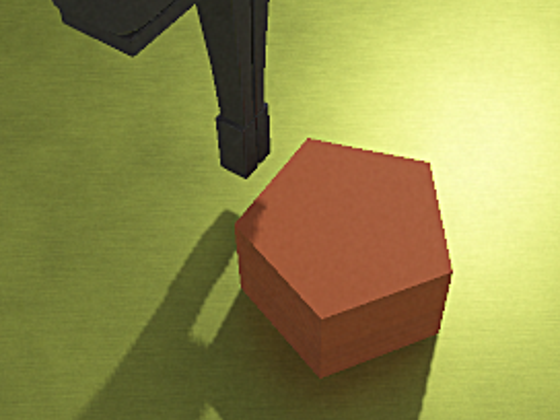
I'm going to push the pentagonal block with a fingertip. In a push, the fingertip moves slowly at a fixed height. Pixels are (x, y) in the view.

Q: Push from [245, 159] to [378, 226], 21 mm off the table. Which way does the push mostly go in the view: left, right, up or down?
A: right

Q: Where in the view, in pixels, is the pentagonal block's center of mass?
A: [347, 251]

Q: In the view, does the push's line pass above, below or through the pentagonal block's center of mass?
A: Above it

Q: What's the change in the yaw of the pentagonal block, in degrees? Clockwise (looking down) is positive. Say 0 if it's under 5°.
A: 22
